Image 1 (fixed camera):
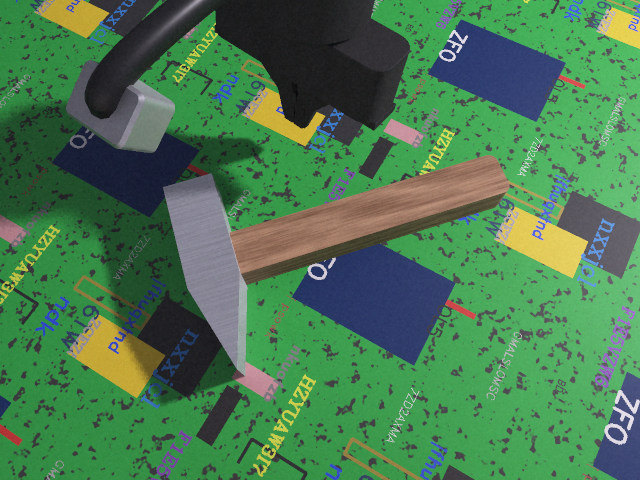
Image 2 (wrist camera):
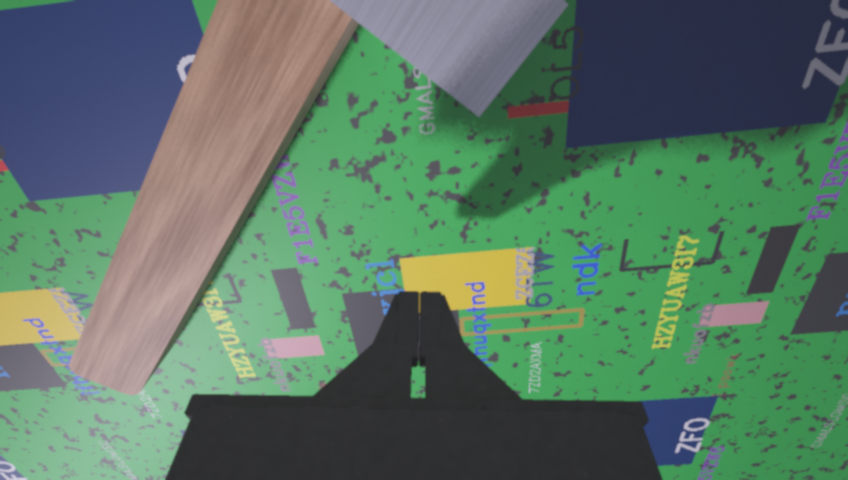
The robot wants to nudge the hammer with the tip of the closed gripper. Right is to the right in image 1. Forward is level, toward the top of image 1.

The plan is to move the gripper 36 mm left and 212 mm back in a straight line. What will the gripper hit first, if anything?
The hammer
